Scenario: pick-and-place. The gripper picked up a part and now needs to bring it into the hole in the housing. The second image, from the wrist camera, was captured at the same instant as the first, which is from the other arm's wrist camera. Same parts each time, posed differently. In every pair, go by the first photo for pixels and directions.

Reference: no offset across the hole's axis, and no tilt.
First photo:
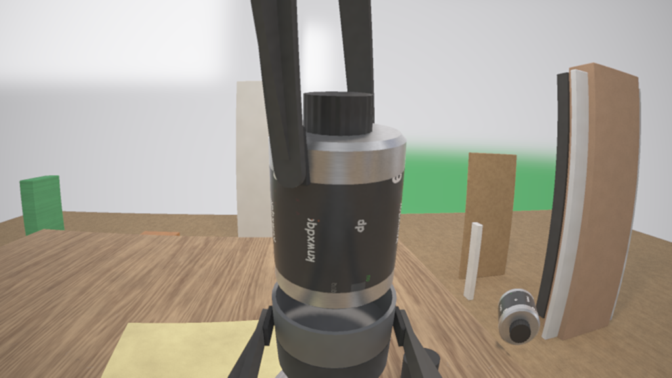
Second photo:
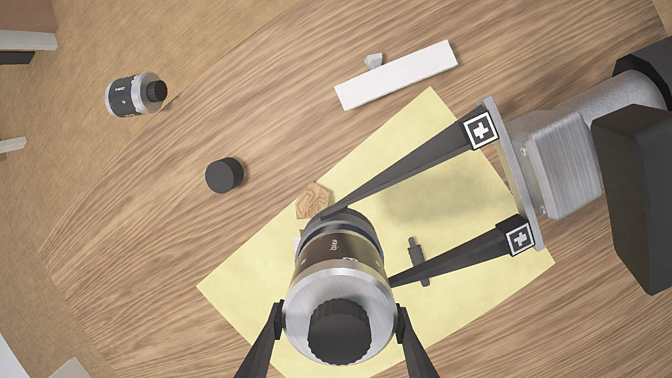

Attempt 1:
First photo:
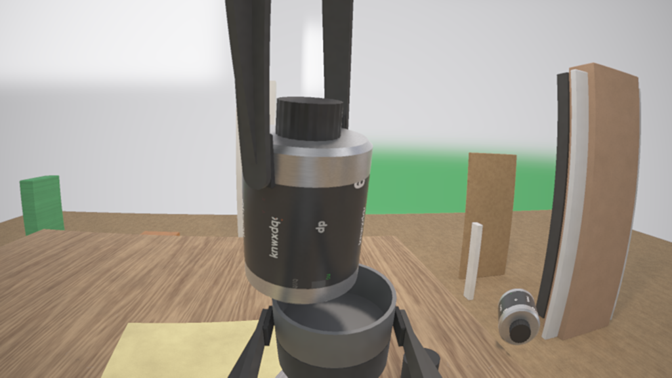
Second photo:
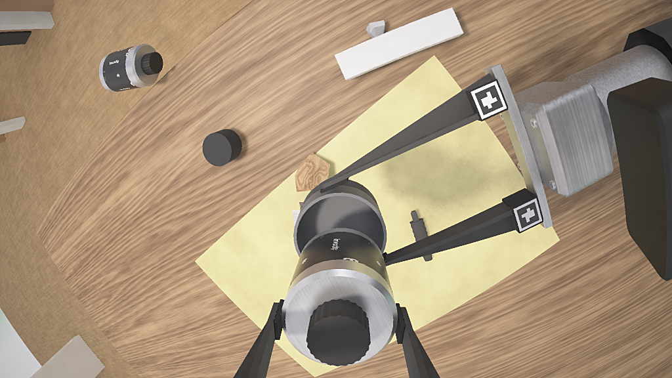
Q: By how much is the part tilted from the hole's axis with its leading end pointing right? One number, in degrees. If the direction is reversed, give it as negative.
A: -3.4

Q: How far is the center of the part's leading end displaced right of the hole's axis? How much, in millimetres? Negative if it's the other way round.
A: -13.4

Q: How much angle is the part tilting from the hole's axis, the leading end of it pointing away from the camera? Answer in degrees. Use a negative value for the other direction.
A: 0.6

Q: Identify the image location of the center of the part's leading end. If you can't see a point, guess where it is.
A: [301, 272]

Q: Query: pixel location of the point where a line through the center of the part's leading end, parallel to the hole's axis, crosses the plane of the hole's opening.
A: [301, 283]

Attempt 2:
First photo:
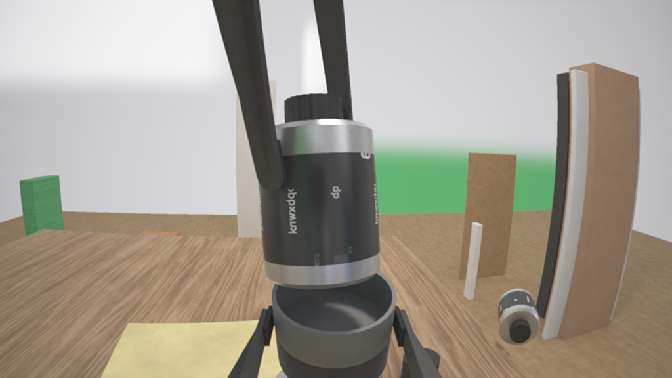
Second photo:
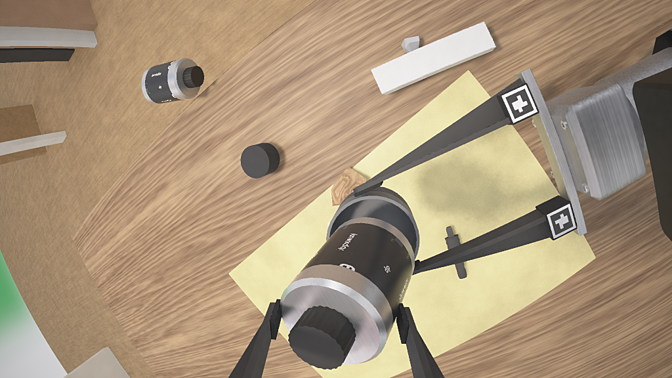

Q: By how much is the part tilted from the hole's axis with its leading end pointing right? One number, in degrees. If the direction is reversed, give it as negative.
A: 4.4

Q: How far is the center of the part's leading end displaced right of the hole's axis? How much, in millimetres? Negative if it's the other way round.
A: -4.5

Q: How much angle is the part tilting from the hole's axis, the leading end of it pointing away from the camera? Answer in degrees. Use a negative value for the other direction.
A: -19.4

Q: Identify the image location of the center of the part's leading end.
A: [323, 273]

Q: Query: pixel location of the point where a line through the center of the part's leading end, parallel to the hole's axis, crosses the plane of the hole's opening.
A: [323, 288]

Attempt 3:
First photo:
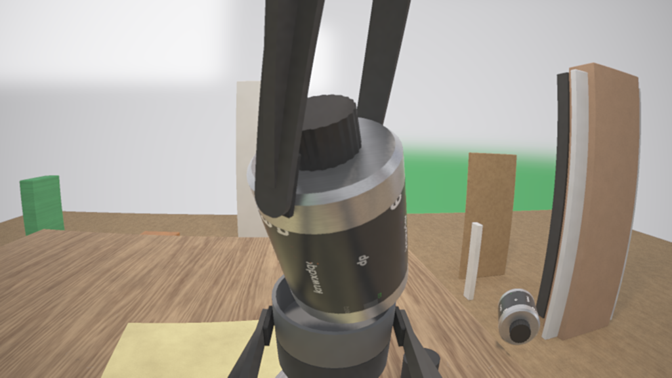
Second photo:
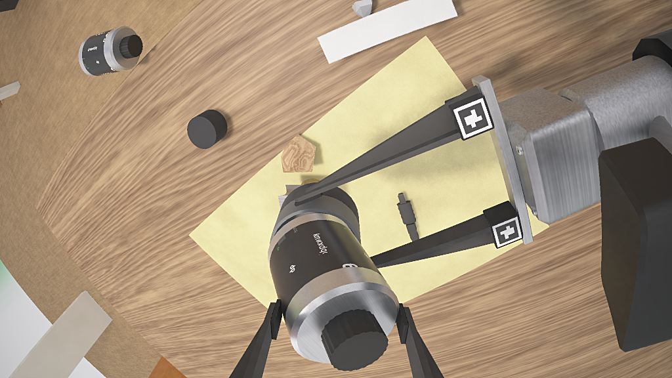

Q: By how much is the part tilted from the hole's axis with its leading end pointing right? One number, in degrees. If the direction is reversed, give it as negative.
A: 9.7

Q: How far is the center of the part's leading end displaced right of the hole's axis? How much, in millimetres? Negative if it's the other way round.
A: 5.6

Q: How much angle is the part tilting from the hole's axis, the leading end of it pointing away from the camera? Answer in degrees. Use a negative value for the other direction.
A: 17.1

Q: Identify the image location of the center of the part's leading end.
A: [349, 276]

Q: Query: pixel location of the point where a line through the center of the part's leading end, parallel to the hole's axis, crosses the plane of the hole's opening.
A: [348, 294]

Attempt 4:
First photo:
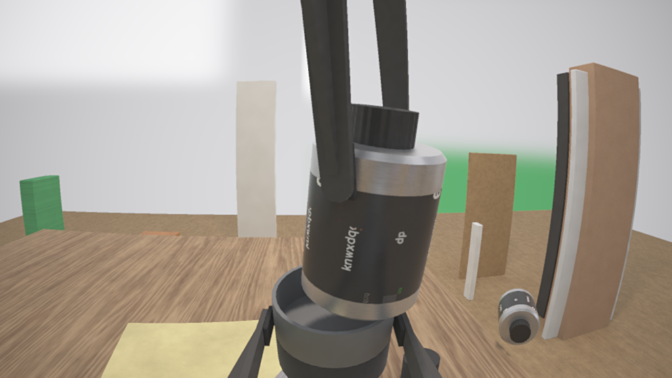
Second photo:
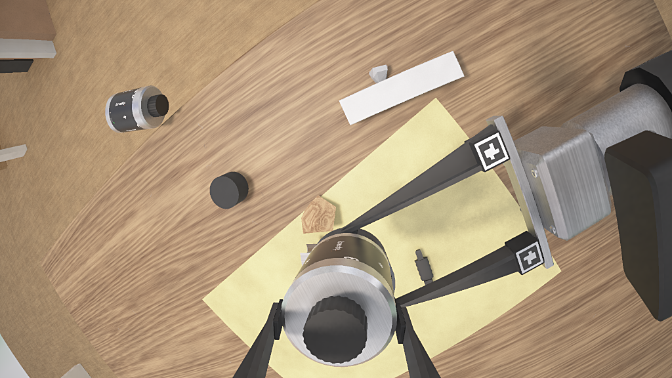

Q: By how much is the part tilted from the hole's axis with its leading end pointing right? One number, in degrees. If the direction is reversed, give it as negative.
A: -4.6

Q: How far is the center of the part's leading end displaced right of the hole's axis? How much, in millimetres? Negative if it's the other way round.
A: 10.0

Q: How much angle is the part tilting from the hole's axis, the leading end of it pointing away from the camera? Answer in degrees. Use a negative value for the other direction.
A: -3.6

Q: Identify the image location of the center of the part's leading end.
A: [359, 288]

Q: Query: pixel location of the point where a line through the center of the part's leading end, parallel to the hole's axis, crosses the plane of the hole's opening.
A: [359, 296]
